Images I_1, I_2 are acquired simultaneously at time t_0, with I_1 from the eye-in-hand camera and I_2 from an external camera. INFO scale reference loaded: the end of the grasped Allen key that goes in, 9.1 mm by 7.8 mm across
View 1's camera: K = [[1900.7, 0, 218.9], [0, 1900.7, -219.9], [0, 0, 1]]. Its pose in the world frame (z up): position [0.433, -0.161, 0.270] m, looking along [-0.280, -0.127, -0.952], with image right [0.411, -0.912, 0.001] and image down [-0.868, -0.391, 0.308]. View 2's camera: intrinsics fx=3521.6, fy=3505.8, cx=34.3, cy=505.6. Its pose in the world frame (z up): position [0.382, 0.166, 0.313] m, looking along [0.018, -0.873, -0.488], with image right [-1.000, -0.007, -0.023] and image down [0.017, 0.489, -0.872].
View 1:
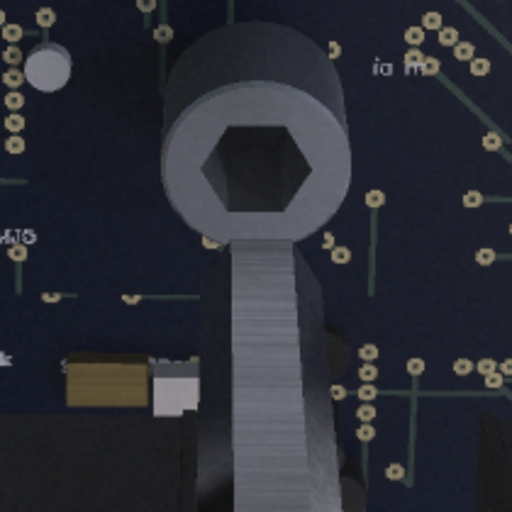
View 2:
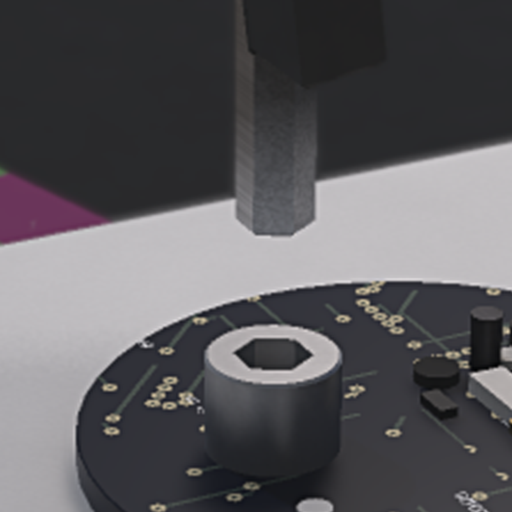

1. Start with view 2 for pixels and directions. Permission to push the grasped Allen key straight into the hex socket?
Yes. It's lined up and straight, so slide it straight in.
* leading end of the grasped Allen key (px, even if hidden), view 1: (260, 280)
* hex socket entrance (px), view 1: (256, 169)
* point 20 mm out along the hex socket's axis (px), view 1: (261, 306)
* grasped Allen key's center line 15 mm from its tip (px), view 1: (265, 404)
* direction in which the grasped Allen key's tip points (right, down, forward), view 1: [0.00, -0.31, 0.95]
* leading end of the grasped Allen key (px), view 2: (275, 223)
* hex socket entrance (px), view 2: (273, 354)
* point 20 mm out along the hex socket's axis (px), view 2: (274, 195)
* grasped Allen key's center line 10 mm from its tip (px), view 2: (275, 142)
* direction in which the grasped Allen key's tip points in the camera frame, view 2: [0.03, 0.87, 0.49]
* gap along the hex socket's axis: 17 mm
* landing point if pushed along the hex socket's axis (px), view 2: (273, 354)
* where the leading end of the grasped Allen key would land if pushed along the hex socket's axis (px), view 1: (256, 169)
